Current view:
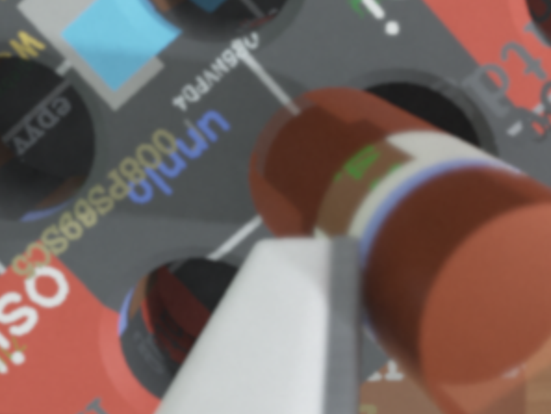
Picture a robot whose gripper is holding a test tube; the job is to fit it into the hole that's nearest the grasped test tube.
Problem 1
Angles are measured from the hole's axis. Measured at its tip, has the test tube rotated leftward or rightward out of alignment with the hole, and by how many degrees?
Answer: Leftward, 19.9°
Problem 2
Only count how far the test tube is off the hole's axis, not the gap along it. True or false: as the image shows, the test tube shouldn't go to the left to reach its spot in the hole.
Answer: True
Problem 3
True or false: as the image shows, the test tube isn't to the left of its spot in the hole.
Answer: False
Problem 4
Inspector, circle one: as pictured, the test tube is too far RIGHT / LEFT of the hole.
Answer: Left
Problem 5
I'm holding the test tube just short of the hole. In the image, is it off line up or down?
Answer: up
